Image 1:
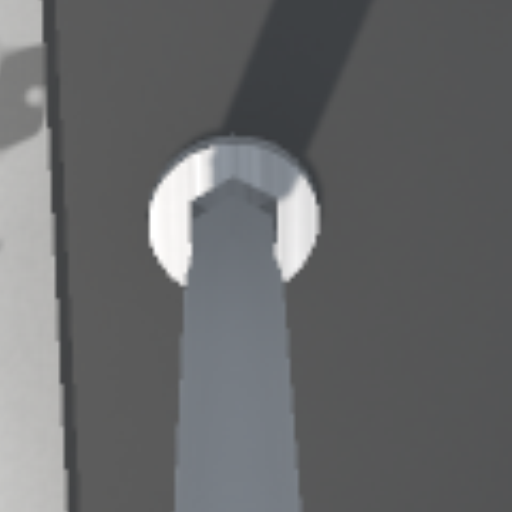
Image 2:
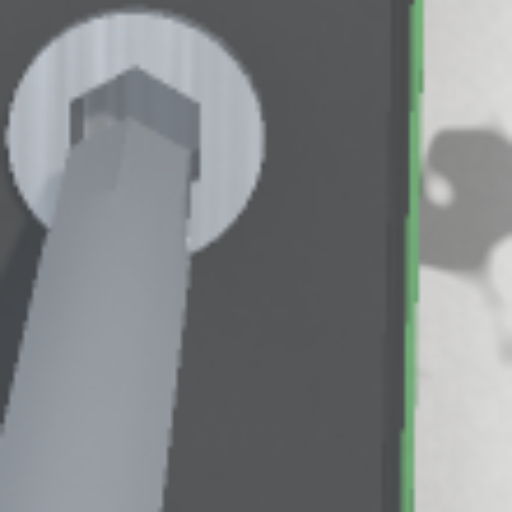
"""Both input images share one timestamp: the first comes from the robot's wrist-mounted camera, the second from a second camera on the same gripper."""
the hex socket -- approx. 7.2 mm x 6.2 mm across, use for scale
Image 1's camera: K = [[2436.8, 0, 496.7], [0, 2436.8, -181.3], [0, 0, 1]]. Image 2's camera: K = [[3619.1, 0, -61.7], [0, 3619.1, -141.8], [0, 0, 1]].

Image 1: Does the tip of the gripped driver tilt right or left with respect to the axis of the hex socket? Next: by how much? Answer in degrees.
0°
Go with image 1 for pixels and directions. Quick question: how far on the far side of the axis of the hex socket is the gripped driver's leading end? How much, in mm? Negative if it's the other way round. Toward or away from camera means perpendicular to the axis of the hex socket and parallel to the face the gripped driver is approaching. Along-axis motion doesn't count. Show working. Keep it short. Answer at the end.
Image 1: tip at [233, 238], hex socket at [233, 222]
Image 2: tip at [129, 179], hex socket at [134, 139]
Let g be the gap along the axis, d the offset away from image 1's camera, and s the offset to the right in image 1
s ≈ -0.1 mm
In image 1 it looks 1.1 mm out along the axis: 0.43 g + 0.9 d = 1.1
In image 2 it looks 1.8 mm out along the axis: 0.22 g - 0.93 d + 0.29 s = 1.8
Solving: g = 4.5 mm, d = -0.9 mm
Final answer: -0.9
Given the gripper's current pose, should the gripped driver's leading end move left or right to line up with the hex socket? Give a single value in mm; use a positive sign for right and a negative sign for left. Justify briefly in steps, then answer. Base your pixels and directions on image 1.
Tip at [233, 238], hex socket at [233, 222]
Gap along the axis ≈ 4.6 mm
Pushed straight in, it lands at [232, 210]
Its miss has a component of 0.9 px left
Scale that way ≈ 13.99 px/mm
Offset = 0.9 / 13.99 = 0.1 mm
Final answer: 0.1
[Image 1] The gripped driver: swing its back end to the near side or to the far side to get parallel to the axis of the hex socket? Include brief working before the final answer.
If it were straight, the gripped driver would be seen about 26° from end-on
It's seen about 17° from end-on
Its back end leans 26 - 17 = 9° to the near side, so its tip points to the far side
Final answer: far side
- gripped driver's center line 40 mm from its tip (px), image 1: [236, 462]
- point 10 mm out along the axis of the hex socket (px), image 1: [236, 285]
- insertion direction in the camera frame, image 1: [-0.12, -0.27, 0.95]
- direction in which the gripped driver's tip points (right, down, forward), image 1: [-0.11, -0.13, 0.98]
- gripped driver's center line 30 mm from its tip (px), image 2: [82, 457]
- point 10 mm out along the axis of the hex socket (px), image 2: [120, 185]
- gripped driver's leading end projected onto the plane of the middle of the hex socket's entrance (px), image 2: [136, 158]
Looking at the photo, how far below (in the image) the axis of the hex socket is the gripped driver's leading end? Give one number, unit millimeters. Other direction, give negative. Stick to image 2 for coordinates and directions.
0.9
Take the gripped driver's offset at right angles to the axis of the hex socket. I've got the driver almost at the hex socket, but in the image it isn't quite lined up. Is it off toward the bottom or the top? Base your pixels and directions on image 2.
bottom
